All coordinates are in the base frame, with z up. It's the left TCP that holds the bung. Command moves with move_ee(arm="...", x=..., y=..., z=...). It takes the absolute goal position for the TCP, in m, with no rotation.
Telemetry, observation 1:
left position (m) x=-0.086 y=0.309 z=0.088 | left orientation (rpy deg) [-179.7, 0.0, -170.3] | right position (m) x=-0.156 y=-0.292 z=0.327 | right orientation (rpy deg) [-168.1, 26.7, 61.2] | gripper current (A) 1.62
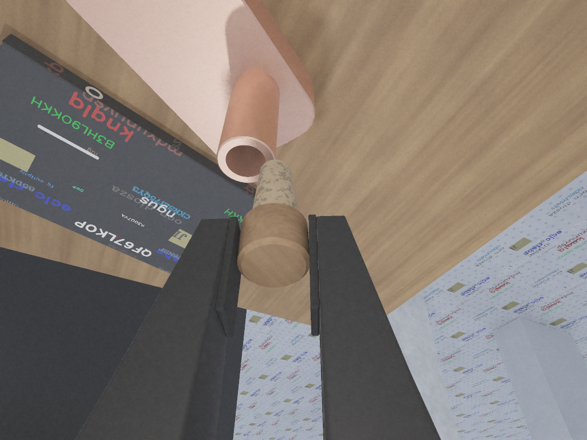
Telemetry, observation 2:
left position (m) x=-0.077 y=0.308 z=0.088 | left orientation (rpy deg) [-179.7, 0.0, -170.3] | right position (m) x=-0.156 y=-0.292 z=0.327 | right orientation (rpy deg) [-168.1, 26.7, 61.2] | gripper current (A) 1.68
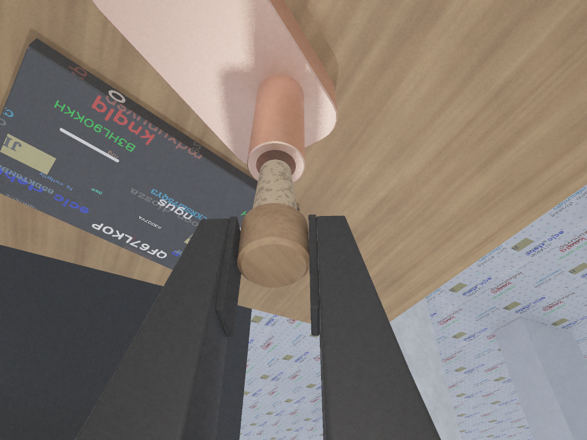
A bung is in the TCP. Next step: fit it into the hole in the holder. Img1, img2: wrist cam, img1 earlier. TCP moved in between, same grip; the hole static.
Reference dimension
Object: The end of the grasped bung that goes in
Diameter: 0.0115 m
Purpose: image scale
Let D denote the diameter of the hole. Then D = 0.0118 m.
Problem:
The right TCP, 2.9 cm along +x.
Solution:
move_ee(arm="right", x=-0.127, y=-0.292, z=0.327)
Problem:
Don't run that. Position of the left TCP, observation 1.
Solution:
x=-0.086 y=0.309 z=0.088
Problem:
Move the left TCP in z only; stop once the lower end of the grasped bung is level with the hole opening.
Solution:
move_ee(arm="left", x=-0.077, y=0.308, z=0.085)
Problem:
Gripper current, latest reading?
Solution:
1.68 A
